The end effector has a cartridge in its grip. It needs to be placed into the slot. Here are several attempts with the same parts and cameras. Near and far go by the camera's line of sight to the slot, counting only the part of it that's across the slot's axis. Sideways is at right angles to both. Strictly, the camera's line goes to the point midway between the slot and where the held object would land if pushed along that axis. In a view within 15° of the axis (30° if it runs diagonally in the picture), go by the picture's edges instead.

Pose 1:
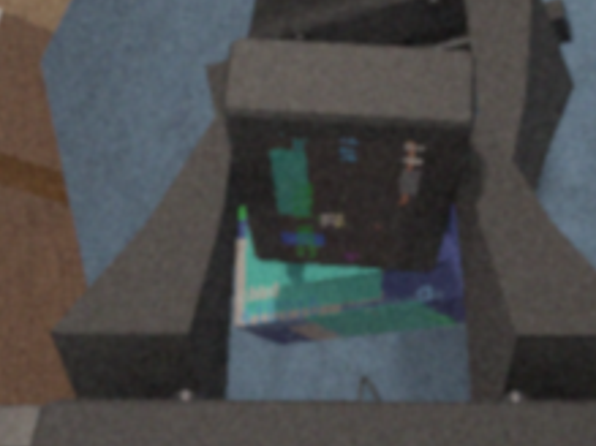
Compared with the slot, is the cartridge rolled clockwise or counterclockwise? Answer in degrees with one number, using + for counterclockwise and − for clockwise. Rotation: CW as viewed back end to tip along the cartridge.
-4
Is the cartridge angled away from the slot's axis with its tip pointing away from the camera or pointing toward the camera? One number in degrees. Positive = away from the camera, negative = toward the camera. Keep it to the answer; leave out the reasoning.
18
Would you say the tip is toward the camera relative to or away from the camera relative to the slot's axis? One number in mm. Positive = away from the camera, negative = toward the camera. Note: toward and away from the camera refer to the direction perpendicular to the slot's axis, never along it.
-1.9
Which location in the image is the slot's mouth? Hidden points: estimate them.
(362,235)
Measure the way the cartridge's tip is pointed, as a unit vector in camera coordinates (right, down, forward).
[0.01, 0.45, 0.89]

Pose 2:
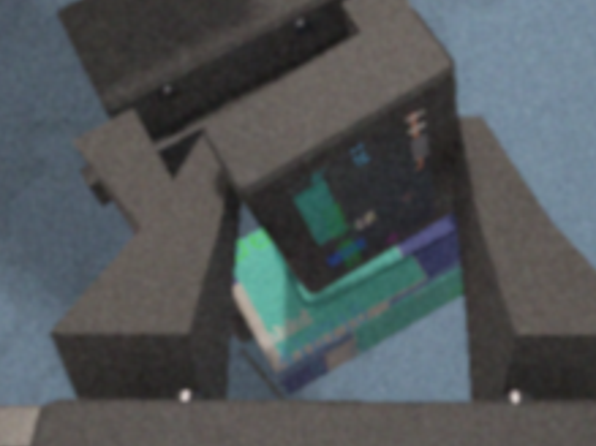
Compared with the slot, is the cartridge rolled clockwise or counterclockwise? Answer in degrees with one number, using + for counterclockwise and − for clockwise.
0
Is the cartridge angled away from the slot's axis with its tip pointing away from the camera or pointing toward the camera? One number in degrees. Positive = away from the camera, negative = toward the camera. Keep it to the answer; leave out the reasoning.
3
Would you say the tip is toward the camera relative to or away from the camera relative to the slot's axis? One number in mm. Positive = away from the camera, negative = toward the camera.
-0.2
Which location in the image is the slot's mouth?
(374,230)
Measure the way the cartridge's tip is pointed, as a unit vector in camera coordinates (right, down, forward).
[0.16, 0.37, 0.92]

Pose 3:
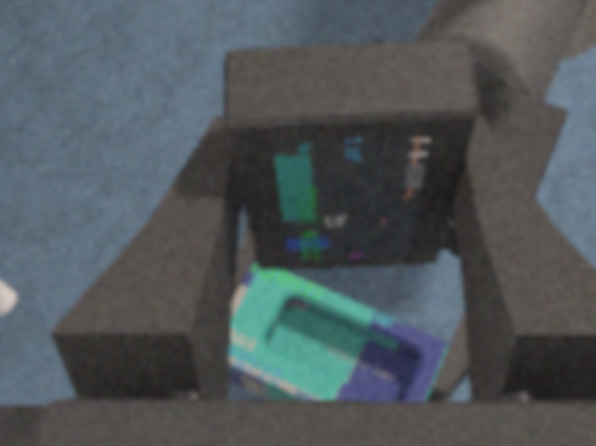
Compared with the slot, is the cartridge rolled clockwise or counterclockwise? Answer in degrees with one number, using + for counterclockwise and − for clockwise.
27
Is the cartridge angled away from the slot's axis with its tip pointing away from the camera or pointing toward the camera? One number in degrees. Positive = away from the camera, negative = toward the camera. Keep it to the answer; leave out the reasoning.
0
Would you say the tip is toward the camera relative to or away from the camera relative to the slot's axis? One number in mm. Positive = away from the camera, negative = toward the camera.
5.8
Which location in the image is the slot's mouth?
(341,347)
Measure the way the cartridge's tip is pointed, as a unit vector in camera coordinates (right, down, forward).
[0.01, 0.45, 0.89]

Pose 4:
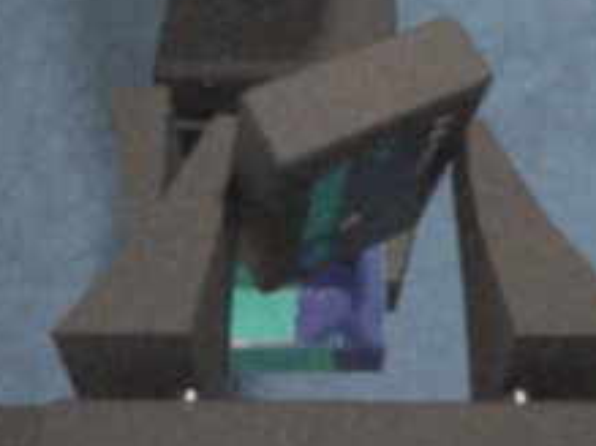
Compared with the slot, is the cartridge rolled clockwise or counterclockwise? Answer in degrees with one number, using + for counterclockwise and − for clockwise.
28
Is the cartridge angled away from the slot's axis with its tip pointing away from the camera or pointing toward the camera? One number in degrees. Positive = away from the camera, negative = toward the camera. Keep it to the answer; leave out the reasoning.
2
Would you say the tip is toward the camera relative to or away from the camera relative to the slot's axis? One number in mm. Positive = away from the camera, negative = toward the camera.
-1.6
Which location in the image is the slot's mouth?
(278,280)
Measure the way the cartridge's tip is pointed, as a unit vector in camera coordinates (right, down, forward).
[-0.11, 0.42, 0.90]

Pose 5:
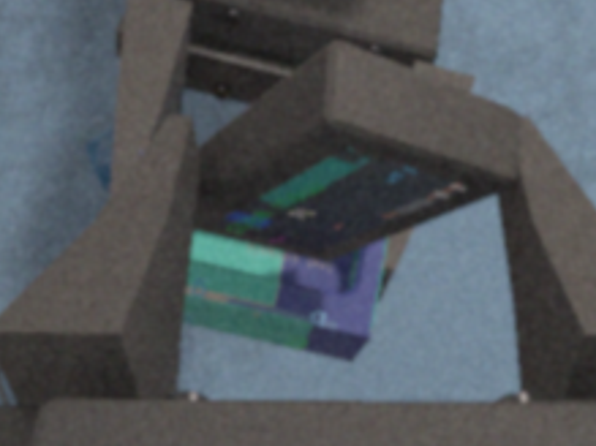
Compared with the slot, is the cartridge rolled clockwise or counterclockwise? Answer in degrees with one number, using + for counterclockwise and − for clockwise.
9
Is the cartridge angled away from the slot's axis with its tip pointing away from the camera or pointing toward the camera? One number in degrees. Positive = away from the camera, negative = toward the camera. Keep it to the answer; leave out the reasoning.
0
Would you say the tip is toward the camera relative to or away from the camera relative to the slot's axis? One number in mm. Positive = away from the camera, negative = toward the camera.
0.4
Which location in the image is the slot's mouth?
(270,239)
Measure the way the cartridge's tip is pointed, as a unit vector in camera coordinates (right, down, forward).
[-0.54, 0.27, 0.80]
